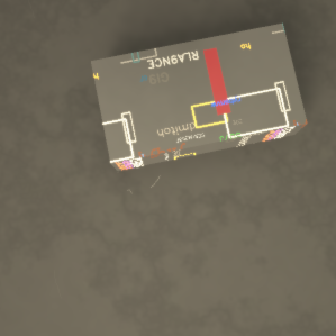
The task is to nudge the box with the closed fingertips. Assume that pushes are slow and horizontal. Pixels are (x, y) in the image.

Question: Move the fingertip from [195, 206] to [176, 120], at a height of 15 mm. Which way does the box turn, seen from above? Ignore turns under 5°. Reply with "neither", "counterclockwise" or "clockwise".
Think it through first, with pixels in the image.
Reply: In the image, it goes mostly up.
The center of mass is at [197, 99].
The push's line passes left of the center of mass.
Pushing up, left of the center of mass, turns it clockwise.
Answer: clockwise
